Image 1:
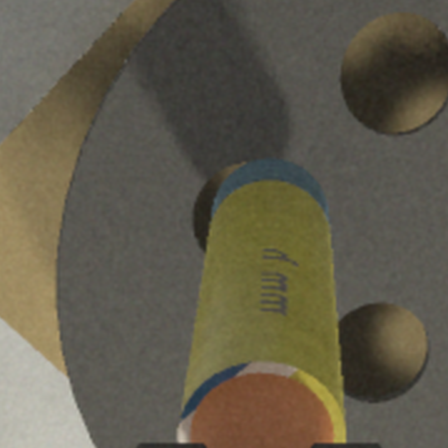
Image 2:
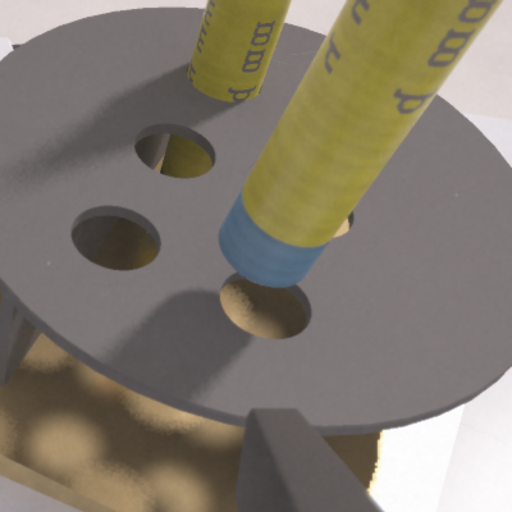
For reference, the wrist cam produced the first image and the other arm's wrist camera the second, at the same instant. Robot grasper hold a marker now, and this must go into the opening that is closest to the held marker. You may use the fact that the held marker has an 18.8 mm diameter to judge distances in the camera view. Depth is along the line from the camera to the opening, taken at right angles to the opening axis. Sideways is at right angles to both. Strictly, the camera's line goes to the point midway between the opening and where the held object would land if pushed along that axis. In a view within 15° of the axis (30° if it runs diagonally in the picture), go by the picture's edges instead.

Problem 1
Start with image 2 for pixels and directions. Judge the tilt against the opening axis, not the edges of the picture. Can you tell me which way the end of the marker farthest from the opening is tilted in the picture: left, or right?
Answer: Right
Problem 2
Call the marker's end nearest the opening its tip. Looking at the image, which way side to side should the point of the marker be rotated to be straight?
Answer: Right
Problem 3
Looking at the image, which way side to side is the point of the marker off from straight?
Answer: Left
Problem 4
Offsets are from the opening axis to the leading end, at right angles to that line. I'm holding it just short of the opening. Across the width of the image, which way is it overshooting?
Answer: To the left.
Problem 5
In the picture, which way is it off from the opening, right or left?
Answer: left
